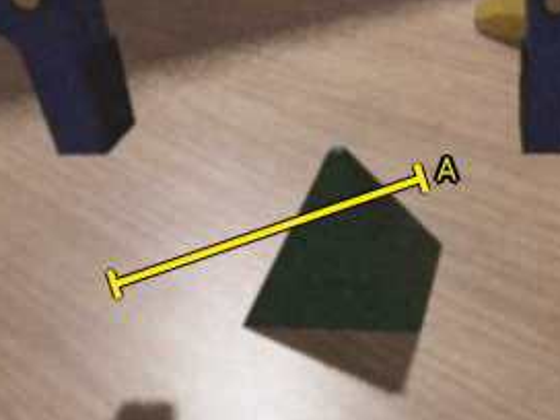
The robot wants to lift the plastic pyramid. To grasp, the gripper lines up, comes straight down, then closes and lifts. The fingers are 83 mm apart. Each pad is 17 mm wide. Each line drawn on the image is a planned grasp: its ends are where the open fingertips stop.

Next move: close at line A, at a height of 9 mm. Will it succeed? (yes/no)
no
